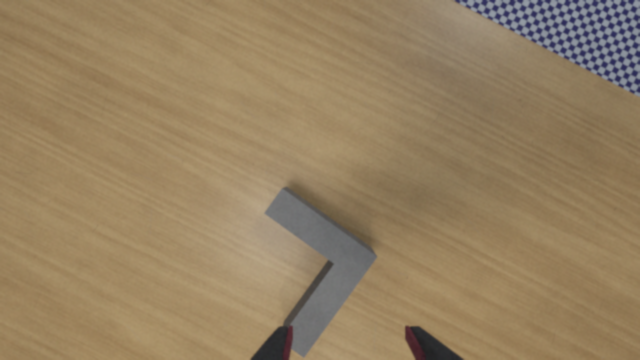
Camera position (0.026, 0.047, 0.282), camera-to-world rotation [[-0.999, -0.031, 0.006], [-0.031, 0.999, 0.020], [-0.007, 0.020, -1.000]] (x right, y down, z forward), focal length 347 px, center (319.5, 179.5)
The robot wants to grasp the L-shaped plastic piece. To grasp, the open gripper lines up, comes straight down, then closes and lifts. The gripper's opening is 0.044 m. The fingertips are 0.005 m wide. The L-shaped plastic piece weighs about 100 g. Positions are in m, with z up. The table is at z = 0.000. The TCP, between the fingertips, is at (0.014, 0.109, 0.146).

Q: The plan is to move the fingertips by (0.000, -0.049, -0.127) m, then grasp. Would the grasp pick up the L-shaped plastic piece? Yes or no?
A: No

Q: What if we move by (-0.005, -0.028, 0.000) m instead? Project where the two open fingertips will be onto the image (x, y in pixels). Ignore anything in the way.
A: (307, 262) and (419, 262)
